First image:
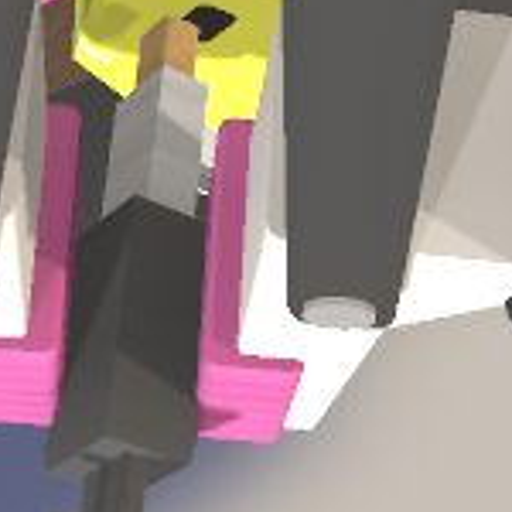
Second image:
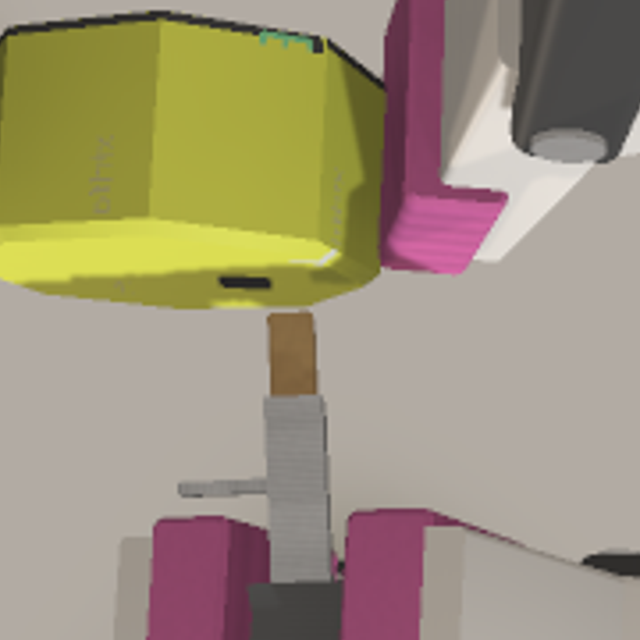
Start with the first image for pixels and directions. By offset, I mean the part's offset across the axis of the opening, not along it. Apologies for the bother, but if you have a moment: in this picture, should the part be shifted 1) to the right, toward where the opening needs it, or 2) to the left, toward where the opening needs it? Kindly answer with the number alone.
1
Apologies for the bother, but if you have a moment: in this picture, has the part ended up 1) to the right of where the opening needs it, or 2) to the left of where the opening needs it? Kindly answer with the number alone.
2
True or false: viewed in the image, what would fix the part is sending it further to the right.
True
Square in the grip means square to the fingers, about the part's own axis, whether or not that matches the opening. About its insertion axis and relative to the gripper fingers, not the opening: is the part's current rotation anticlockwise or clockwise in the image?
clockwise
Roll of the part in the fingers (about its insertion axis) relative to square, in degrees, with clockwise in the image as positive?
28.7°
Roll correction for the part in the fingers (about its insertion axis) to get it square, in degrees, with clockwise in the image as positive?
-28.7°
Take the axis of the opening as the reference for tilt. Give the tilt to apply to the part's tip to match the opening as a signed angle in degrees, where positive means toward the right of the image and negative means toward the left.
-4.9°
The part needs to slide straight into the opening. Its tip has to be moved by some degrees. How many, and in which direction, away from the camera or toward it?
3.1 degrees, toward the camera.
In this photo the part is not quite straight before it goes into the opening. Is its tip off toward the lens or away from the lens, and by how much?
Away from the lens, 3.1°
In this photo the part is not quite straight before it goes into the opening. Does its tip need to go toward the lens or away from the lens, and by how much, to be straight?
Toward the lens, 3.1°
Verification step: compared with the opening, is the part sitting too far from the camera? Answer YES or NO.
NO
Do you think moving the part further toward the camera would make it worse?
Yes
